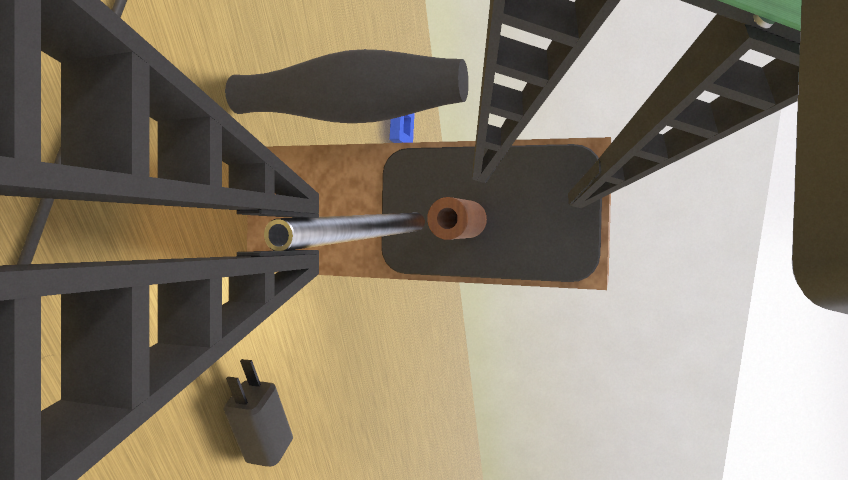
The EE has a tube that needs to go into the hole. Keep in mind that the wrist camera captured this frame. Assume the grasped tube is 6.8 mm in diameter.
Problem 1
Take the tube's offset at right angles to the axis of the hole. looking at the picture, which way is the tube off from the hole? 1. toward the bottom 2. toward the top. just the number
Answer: 1

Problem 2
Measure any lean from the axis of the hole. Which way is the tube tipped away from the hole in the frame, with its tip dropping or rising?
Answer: rising

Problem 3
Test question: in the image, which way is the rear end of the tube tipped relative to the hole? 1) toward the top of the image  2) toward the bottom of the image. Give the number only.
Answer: 2

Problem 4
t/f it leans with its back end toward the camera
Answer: true

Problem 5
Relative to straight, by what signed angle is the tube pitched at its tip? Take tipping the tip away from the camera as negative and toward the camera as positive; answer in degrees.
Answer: -3°

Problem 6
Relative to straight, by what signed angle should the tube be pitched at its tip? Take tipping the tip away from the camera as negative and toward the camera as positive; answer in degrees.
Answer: +3°

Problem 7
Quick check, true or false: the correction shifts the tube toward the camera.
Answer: True

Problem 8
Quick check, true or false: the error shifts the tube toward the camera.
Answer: False
